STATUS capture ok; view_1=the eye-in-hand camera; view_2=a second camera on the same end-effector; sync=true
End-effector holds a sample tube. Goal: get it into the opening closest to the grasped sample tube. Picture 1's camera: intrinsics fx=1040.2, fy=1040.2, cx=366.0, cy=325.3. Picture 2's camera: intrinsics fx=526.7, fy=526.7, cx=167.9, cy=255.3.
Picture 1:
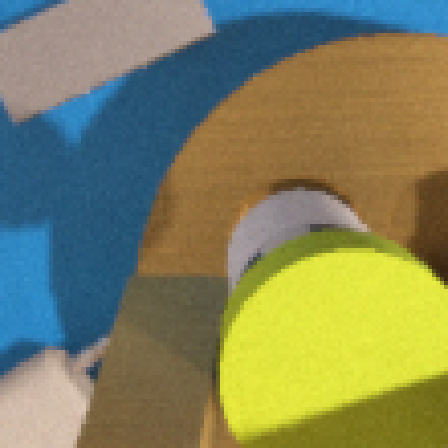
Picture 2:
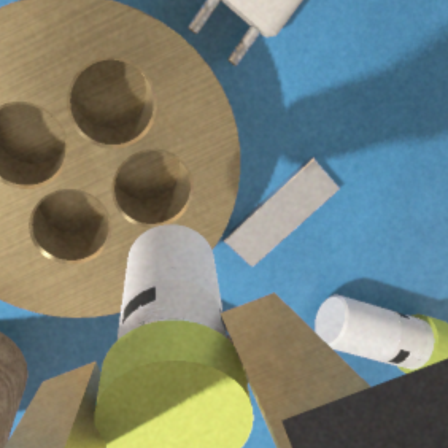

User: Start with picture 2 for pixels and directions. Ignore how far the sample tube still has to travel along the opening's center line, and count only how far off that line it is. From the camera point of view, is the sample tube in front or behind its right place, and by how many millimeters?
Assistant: Behind, 6.1 mm
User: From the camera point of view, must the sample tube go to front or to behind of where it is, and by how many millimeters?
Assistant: To front, 6.1 mm
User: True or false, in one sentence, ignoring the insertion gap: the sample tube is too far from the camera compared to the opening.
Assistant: True, it is too far from the camera.
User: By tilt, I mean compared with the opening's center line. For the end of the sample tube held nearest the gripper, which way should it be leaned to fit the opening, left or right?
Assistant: right
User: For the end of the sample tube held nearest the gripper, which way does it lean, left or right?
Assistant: left
